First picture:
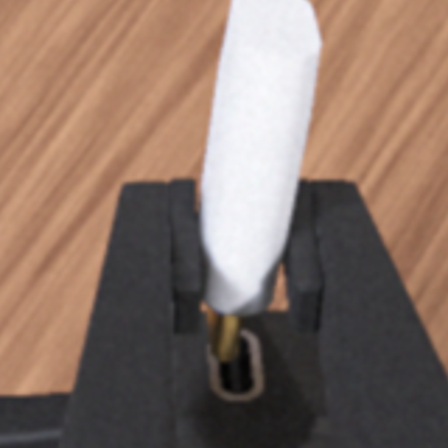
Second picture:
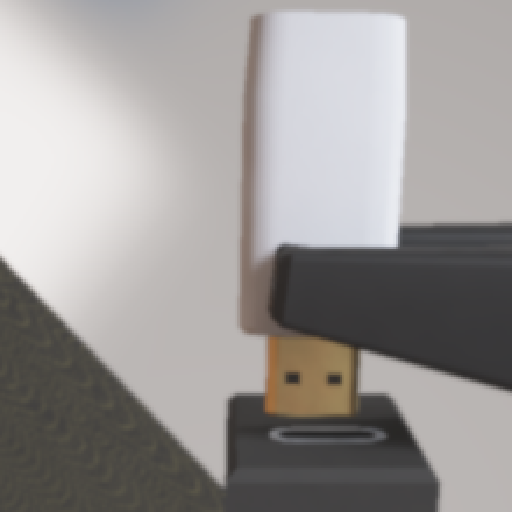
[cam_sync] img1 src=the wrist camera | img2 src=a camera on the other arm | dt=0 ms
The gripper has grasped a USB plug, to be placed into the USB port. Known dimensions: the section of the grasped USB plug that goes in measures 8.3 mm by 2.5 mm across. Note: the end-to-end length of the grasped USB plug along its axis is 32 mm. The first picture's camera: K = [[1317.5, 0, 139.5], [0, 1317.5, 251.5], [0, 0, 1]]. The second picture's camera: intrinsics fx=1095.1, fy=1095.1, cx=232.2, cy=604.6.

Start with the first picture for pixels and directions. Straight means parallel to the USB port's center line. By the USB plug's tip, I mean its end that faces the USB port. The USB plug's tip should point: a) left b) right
b
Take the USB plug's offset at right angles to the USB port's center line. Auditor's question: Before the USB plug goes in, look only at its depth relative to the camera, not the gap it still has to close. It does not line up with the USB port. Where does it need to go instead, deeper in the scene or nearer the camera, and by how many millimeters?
Nearer the camera, 1.5 mm
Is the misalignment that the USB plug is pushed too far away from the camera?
Yes
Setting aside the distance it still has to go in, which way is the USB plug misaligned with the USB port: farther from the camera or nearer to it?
Farther
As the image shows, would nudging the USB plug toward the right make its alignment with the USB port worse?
No
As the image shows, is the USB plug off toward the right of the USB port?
No
